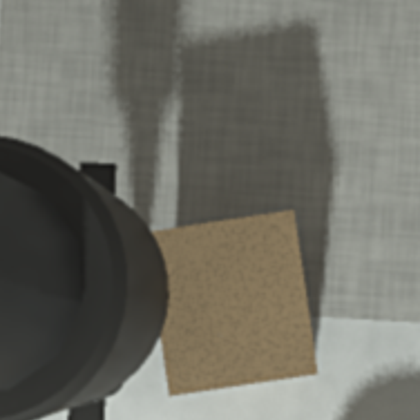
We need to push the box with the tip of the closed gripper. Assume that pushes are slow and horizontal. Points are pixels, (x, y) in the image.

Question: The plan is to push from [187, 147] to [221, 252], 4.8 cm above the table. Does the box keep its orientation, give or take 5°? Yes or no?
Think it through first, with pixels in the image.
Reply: In the image, it goes mostly down.
The center of mass is at [238, 305].
The push's line passes through the center of mass.
Pushing down, through the center of mass, slides it with almost no turn.
Answer: Yes
